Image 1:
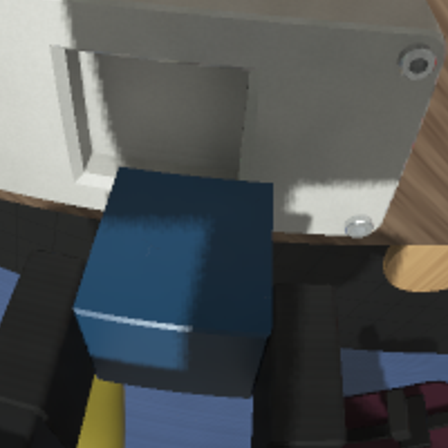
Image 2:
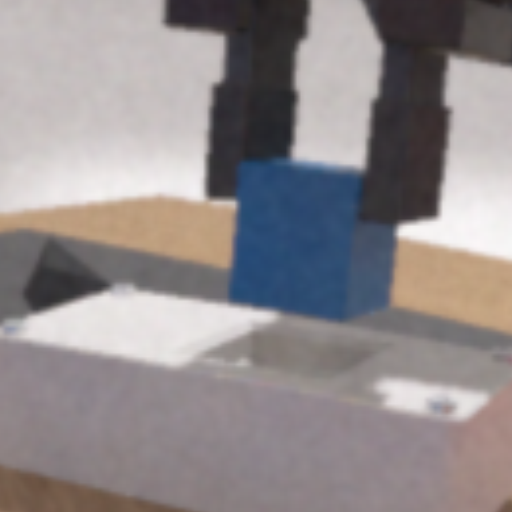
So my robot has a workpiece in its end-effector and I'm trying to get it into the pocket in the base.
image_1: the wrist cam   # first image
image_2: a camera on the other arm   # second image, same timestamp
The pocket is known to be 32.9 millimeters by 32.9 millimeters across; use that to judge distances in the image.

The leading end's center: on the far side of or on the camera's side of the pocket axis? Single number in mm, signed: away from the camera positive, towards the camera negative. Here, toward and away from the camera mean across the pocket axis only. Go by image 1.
7

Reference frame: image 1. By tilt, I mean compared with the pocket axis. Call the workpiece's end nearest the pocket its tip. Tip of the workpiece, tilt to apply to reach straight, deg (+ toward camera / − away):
3°

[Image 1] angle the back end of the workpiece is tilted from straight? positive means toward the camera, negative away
+3°
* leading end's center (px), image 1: (193, 221)
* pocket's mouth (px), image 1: (154, 136)
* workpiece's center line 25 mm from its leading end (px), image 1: (175, 342)
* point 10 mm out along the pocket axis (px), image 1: (143, 175)
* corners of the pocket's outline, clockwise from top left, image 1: (61, 55), (249, 77), (235, 200), (81, 178)
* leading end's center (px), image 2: (311, 305)
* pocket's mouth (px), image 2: (285, 347)
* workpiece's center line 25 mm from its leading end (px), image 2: (322, 185)
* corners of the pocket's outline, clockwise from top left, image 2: (182, 351), (252, 322), (383, 344), (323, 376)
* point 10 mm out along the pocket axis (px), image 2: (288, 302)
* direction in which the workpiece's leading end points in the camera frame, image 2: [-0.09, 0.93, 0.36]
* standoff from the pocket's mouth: 12 mm
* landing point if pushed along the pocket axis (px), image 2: (307, 362)
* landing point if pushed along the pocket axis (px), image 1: (201, 172)

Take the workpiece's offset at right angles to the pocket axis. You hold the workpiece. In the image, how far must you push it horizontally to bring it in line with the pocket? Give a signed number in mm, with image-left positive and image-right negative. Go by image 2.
+5 mm

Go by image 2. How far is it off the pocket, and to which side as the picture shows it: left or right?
5 mm to the right

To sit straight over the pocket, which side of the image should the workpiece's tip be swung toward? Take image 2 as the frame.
Right

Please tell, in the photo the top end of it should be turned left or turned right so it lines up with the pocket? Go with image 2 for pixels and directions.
left
